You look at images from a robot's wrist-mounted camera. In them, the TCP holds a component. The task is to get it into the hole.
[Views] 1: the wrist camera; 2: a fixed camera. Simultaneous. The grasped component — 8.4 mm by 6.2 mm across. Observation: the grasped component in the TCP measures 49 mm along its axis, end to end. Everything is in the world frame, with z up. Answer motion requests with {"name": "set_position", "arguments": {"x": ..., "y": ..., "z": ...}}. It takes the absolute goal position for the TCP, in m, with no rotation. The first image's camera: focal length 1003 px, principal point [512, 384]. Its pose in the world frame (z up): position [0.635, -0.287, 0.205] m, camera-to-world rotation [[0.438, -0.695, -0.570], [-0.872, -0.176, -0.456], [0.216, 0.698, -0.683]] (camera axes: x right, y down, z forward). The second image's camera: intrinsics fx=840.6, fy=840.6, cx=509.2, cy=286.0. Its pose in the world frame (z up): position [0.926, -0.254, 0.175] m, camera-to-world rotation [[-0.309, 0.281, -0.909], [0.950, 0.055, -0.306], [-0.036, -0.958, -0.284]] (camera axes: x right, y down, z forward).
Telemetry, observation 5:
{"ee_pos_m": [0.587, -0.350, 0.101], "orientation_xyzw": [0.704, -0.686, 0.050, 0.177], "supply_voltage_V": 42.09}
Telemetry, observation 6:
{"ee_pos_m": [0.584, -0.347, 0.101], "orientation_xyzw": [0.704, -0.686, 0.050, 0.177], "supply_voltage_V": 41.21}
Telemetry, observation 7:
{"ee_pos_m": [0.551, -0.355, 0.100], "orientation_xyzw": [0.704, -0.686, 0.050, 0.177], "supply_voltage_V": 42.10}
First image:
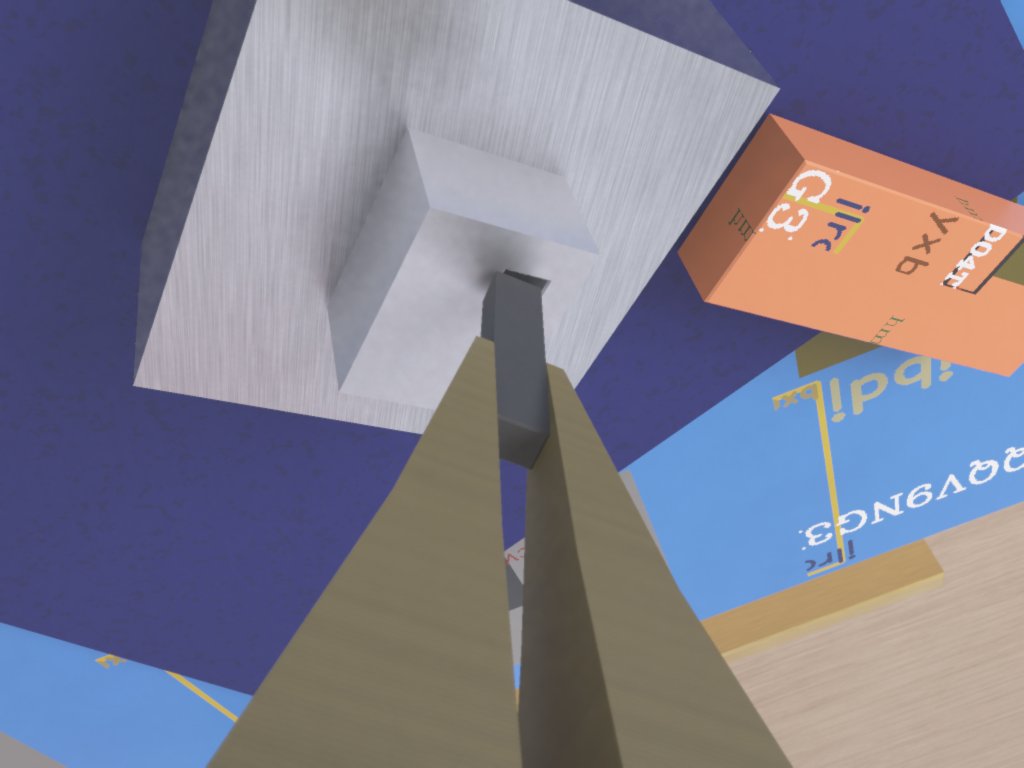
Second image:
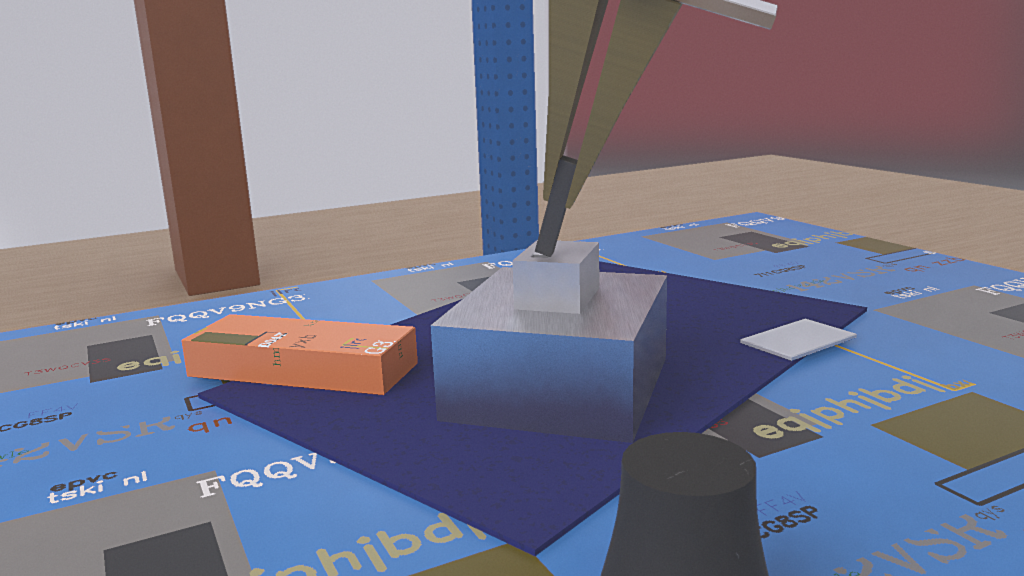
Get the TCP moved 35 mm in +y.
{"name": "set_position", "arguments": {"x": 0.551, "y": -0.320, "z": 0.100}}
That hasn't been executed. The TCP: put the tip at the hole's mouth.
{"name": "set_position", "arguments": {"x": 0.551, "y": -0.357, "z": 0.098}}
